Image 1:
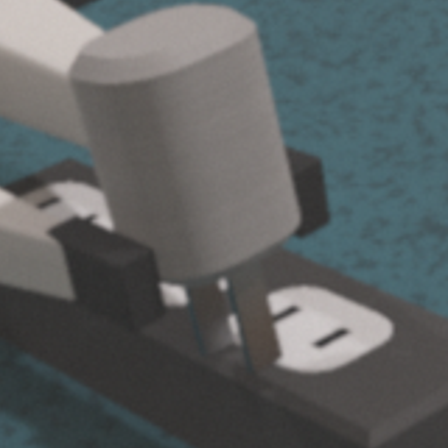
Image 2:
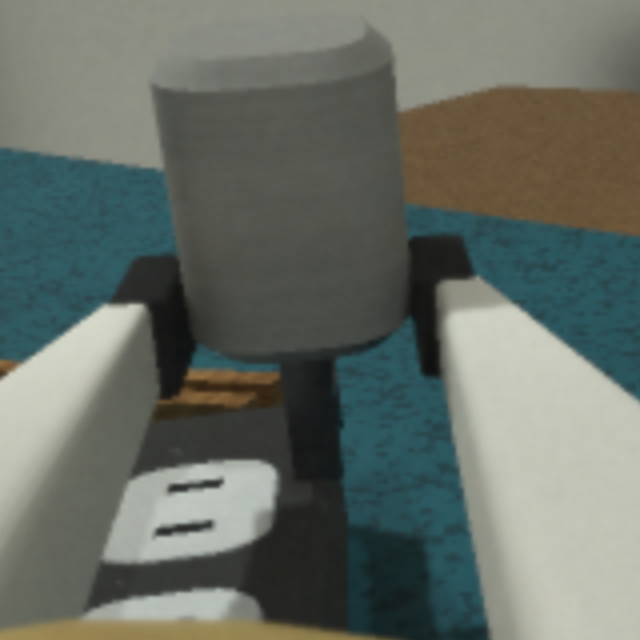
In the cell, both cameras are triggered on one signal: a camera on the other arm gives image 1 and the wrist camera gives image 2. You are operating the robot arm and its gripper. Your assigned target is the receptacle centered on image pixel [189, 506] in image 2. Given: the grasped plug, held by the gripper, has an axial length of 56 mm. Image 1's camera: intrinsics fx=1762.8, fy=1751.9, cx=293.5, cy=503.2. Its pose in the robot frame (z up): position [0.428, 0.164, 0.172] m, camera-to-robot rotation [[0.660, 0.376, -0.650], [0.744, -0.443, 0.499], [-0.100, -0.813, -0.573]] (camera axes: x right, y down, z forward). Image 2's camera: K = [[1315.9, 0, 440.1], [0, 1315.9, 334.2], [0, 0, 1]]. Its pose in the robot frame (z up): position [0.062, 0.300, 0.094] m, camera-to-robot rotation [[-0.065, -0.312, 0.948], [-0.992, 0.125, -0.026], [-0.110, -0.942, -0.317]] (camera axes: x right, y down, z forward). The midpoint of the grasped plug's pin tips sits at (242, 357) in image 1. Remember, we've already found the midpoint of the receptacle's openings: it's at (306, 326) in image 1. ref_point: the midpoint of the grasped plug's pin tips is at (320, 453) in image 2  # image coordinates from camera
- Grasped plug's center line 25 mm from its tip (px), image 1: (205, 219)
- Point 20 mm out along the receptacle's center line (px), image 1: (294, 222)
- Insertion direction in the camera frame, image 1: [0.10, 0.81, 0.57]
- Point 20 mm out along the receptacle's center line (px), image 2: (162, 362)
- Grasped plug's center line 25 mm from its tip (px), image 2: (299, 281)
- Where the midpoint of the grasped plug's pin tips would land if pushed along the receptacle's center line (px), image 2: (323, 476)
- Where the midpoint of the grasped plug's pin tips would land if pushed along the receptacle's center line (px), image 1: (244, 375)
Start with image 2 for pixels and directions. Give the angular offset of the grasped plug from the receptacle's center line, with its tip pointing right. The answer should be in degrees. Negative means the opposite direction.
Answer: -1
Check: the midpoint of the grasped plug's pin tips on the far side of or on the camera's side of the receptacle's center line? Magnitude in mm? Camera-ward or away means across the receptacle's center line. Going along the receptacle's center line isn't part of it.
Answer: 1.7 mm to the far side
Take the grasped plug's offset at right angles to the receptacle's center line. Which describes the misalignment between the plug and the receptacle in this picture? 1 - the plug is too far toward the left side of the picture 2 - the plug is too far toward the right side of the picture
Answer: 2
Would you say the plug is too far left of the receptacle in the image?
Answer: No
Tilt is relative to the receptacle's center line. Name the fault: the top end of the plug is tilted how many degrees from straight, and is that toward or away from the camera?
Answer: 8 degrees toward the camera
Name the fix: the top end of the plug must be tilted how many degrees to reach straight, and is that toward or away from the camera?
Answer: 8 degrees away from the camera
